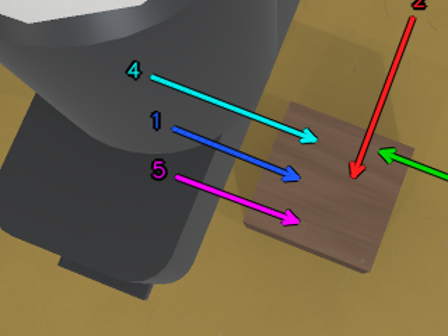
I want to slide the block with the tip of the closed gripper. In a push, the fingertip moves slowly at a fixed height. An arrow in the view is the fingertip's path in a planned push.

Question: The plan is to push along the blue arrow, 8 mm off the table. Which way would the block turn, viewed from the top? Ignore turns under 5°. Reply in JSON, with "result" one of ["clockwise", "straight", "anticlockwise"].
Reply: {"result": "straight"}
